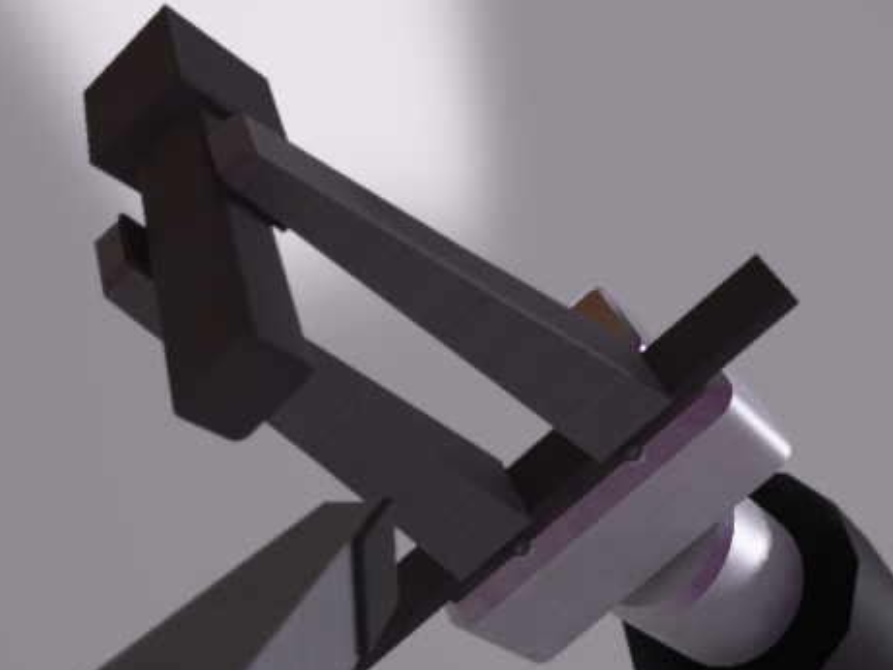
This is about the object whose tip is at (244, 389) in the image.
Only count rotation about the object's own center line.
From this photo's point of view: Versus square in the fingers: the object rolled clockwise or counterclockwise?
counterclockwise
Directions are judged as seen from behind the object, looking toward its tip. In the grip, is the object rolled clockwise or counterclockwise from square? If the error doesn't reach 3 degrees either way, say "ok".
clockwise
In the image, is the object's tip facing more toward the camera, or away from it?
toward
